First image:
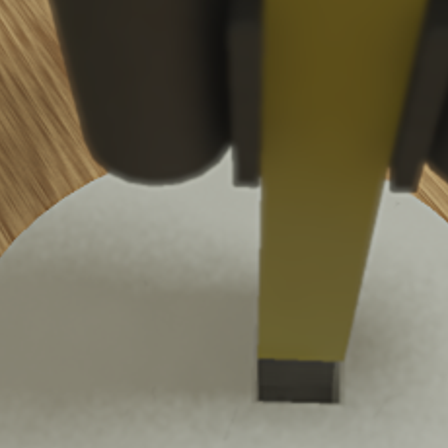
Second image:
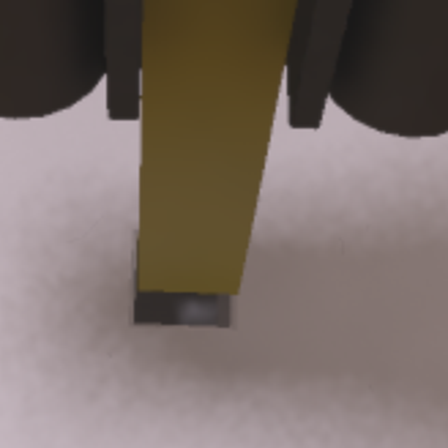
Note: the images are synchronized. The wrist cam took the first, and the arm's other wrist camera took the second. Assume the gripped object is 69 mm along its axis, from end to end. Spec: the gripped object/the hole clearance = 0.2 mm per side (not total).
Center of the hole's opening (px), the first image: (298, 363)
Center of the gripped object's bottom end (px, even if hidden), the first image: (301, 323)
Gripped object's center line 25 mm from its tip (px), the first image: (314, 212)
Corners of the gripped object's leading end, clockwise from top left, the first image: (265, 289), (339, 292), (338, 359), (262, 356)
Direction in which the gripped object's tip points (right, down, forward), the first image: [0.01, 0.42, 0.91]
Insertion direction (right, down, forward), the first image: [0.02, 0.48, 0.88]
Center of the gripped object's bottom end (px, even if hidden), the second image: (188, 251)
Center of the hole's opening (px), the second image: (183, 278)
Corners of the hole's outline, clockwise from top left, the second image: (137, 233), (231, 238), (230, 325), (133, 321)
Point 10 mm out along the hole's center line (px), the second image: (189, 242)
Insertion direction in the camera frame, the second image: [-0.01, 0.35, 0.94]
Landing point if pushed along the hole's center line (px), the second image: (183, 284)
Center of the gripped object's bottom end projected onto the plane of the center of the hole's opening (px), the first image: (298, 359)
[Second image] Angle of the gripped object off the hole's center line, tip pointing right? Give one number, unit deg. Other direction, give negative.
1
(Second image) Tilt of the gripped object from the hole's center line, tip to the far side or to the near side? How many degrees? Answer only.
4 deg to the near side
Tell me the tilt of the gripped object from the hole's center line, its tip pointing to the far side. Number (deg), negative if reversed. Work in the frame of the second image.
-4
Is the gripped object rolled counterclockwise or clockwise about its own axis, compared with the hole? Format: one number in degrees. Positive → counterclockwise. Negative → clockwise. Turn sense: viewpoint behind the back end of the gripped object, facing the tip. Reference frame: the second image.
0
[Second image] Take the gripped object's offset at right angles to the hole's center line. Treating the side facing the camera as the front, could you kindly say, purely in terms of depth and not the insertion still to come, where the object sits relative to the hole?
In front of it
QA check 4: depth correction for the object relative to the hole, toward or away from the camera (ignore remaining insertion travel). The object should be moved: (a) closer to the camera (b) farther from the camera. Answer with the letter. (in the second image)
b
